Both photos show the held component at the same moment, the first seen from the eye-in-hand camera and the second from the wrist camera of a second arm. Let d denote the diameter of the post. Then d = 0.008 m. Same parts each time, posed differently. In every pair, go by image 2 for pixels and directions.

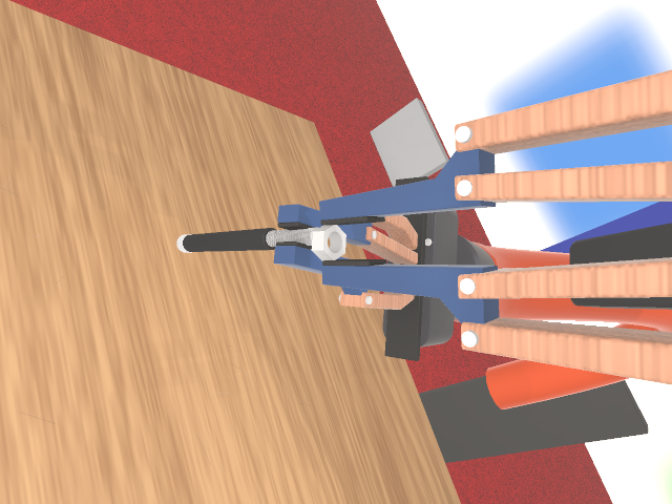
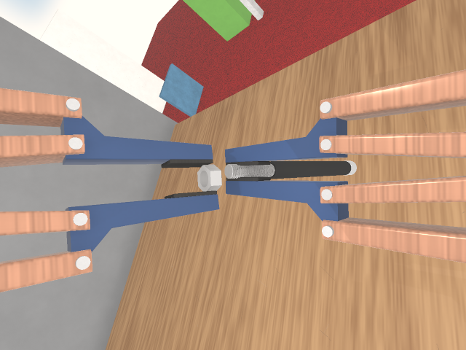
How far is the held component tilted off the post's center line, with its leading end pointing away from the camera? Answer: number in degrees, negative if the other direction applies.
0
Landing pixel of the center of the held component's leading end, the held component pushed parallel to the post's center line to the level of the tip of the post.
[225, 177]
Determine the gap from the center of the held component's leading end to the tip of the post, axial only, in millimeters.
6.5 mm

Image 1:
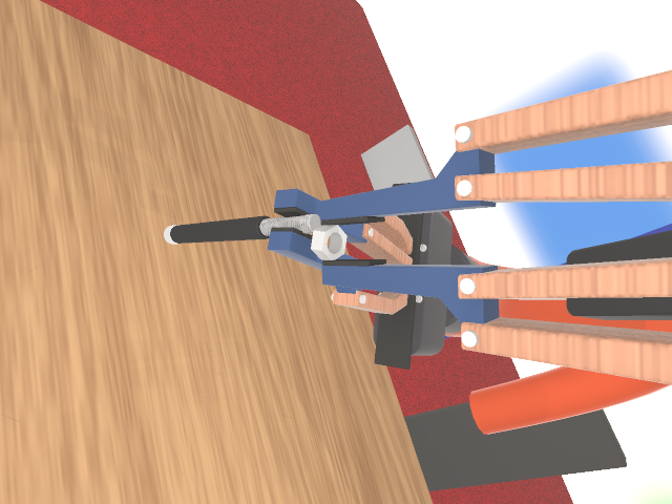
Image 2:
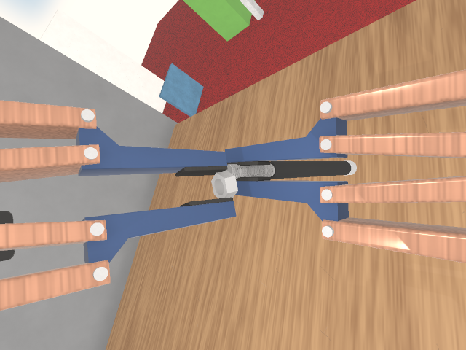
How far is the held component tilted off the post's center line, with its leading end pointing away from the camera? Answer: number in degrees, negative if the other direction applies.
-2
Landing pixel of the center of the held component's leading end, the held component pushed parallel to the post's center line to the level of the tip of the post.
[232, 184]
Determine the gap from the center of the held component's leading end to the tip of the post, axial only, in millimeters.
1.9 mm

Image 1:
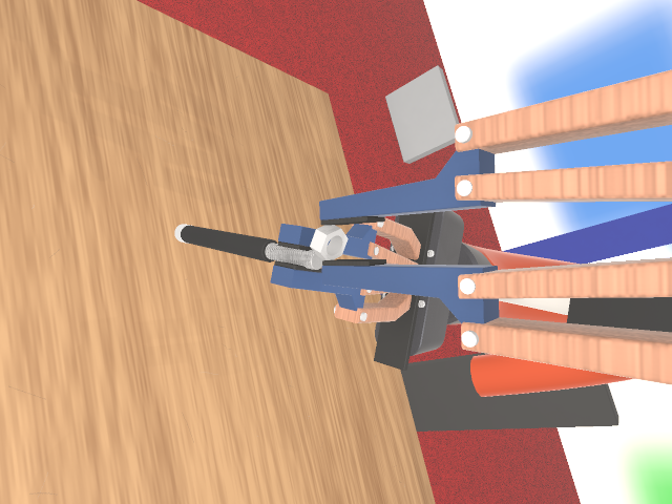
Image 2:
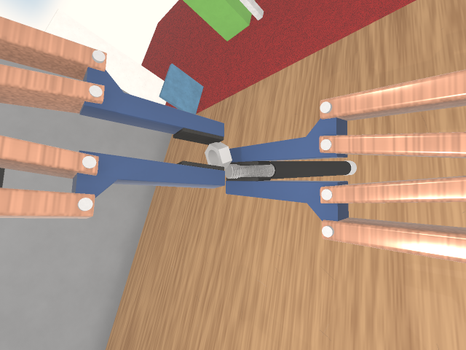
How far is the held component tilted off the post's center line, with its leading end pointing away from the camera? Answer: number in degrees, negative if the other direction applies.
3
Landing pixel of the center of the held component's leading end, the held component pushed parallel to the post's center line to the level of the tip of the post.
[226, 154]
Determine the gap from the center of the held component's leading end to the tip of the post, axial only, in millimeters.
2.1 mm

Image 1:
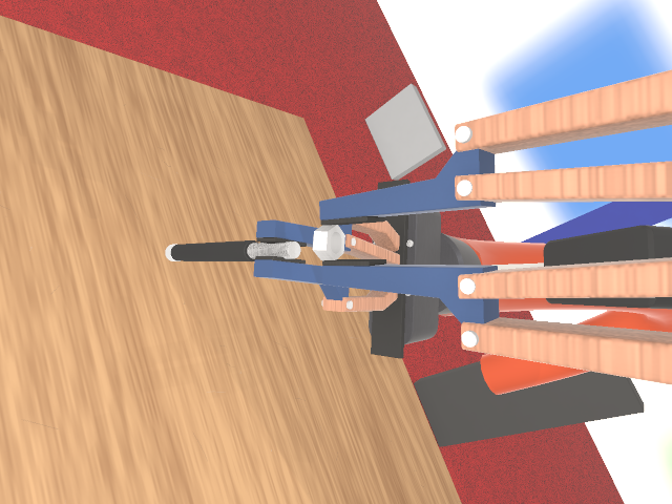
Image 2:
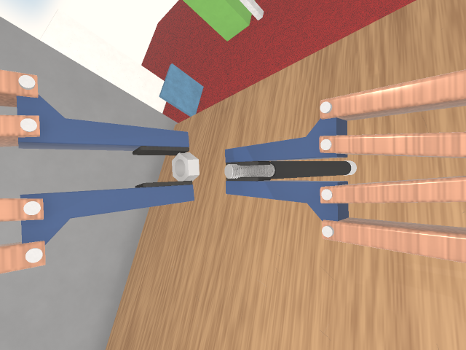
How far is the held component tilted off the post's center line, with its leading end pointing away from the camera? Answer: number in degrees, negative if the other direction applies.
10
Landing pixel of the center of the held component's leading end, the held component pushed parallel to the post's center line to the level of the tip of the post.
[224, 166]
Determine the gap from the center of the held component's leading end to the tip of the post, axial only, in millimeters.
20.4 mm

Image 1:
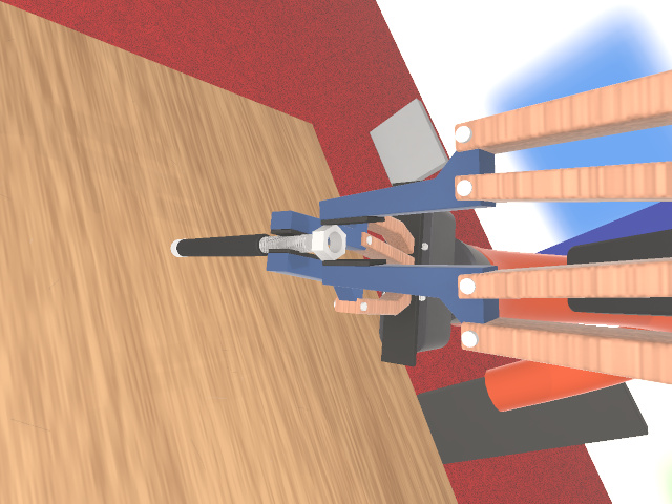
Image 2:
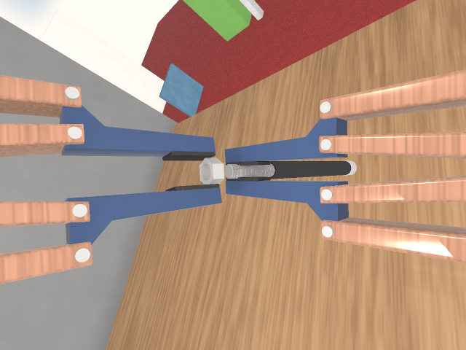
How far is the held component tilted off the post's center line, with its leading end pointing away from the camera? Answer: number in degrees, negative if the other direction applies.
0
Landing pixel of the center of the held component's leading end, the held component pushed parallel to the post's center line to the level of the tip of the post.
[228, 171]
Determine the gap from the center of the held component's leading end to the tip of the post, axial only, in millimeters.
7.0 mm
